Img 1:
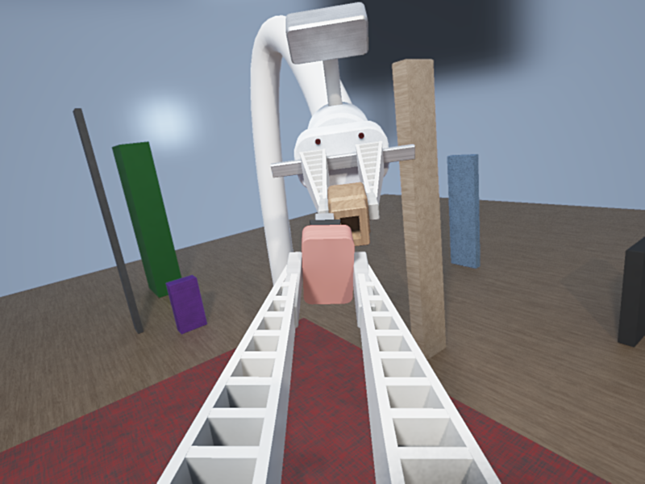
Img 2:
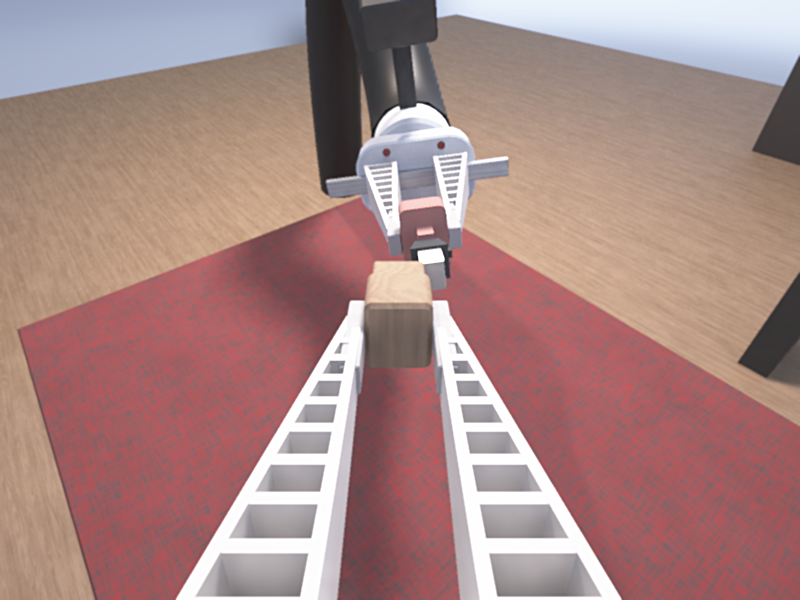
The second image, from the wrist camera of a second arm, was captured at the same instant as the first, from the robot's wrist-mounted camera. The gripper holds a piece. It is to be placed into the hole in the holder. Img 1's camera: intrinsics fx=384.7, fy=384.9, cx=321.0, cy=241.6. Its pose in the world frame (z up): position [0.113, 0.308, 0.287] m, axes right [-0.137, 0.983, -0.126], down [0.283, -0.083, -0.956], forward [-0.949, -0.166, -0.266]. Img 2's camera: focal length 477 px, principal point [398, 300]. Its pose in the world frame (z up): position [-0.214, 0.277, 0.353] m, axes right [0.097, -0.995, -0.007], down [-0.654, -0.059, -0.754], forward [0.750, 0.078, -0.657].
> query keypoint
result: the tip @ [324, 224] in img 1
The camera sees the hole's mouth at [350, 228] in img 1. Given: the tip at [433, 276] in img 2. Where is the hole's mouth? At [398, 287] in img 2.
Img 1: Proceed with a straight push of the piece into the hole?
Not yet. Tilt the piece's tail end 2 degrees left, pivoting on its tip. Roll it 7 degrees counterclockwise, as seen from its tail end. Move the piece 13.1 mm right and 3.5 mm farther from the camera. Then guide it straight in.
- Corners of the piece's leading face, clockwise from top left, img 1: [316, 213], [332, 213], [332, 234], [316, 234]
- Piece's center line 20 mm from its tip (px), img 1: [325, 242]
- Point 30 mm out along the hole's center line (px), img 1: [354, 257]
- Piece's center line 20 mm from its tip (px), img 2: [428, 254]
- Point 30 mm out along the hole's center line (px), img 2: [398, 254]
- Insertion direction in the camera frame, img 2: [0.00, 0.49, -0.87]
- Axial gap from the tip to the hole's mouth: 0.3 mm
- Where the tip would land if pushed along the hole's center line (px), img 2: [433, 276]
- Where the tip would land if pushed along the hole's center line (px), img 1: [324, 223]

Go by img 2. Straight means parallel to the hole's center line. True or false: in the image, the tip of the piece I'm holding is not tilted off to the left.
True

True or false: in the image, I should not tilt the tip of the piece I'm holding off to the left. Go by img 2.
False

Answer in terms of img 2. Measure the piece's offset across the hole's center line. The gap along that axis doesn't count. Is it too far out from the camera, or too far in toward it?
Too far in toward the camera, 3.3 mm.
